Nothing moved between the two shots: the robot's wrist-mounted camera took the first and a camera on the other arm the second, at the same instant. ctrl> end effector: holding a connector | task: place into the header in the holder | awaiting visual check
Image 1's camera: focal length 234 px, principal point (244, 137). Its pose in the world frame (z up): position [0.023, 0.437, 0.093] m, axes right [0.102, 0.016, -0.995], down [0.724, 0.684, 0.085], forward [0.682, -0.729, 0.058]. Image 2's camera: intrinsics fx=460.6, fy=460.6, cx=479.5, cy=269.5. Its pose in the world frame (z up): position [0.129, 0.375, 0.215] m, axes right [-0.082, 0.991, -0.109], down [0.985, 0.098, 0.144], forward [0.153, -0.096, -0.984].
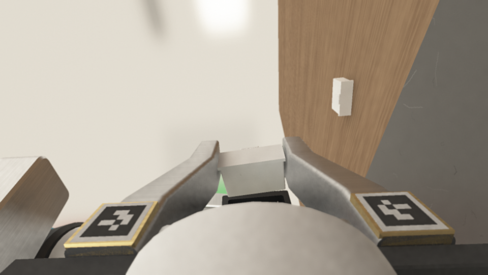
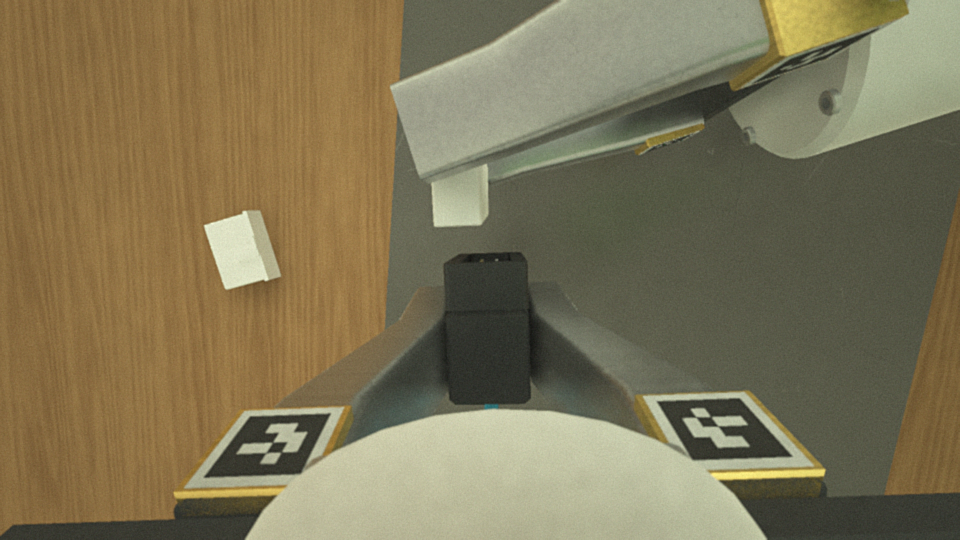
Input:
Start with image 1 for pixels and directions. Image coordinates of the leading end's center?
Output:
(255, 186)

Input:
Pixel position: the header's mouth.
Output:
(256, 205)

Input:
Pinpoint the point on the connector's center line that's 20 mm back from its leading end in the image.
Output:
(251, 160)

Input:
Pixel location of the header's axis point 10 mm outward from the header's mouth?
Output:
(256, 193)

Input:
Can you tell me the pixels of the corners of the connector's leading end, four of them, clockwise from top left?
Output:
(228, 182), (282, 175), (285, 189), (227, 197)

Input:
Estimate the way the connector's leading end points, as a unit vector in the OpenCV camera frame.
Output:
[0.15, 0.79, 0.59]

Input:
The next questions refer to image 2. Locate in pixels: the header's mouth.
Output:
(487, 256)

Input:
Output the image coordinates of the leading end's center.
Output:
(464, 220)

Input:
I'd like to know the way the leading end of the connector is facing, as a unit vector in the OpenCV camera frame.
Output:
[0.04, 0.98, 0.19]

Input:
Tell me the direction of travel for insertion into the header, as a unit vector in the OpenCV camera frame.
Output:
[0.03, 1.00, 0.09]

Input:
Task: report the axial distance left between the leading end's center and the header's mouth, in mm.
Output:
9.7 mm

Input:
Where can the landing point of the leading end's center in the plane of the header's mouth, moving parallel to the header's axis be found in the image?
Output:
(466, 257)

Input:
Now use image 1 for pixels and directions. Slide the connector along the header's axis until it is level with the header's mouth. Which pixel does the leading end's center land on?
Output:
(256, 197)

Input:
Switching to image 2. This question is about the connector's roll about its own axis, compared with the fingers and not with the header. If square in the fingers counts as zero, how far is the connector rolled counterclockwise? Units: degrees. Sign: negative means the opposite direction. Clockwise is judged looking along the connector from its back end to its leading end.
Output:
2

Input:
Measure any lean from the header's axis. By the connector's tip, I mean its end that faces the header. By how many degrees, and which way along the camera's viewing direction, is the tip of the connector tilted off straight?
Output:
6° away from the camera

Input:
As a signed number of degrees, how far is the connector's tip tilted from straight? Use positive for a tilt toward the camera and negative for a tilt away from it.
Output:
-6°

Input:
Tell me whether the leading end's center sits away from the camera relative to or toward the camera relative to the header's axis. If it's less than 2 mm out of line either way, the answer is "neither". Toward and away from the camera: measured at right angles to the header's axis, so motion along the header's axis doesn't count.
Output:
neither
